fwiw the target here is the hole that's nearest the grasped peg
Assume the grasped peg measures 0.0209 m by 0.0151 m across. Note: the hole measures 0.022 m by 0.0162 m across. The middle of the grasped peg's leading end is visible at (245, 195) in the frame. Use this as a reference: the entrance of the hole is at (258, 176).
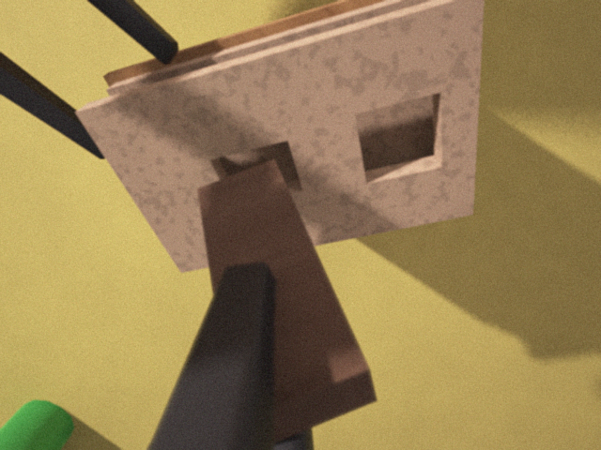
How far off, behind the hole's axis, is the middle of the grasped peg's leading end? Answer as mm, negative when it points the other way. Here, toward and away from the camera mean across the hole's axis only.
2.3
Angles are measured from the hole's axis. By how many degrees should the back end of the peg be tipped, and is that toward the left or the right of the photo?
17.1°, toward the left.
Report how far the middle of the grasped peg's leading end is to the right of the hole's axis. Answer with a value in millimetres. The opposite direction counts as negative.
-2.3
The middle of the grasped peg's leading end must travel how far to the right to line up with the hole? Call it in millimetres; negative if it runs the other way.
2.3
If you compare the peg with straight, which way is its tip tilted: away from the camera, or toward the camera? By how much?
Toward the camera, 1.6 degrees
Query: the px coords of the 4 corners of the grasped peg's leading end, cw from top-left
(197, 188), (274, 158), (289, 201), (220, 228)
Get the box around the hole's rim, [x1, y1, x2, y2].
[210, 140, 303, 207]
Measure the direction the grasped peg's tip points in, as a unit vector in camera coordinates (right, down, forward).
[-0.28, -0.66, 0.69]
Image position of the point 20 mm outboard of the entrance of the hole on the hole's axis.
(251, 218)
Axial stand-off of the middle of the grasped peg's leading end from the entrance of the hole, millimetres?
7.2 mm
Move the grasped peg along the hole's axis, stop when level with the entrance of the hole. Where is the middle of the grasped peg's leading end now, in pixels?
(248, 181)
